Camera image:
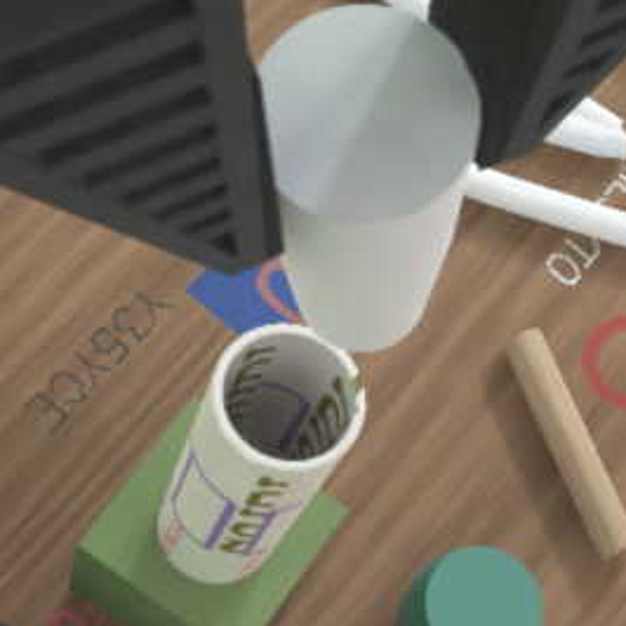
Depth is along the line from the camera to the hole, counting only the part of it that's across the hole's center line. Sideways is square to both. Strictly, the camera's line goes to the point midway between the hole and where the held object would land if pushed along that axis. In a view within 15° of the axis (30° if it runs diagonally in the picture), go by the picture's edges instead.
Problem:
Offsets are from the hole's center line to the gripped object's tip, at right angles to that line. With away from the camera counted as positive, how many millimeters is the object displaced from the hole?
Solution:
-1 mm
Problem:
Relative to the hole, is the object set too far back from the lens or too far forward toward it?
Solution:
Too far forward toward the lens, 1 mm.
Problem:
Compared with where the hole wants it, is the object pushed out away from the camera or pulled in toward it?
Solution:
Pulled in
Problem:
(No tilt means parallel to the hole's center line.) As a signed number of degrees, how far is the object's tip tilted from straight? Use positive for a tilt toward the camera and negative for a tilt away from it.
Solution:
-11°
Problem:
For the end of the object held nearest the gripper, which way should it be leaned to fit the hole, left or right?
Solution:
right
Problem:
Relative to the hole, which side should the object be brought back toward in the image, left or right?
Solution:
Left
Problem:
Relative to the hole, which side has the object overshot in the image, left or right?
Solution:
Right
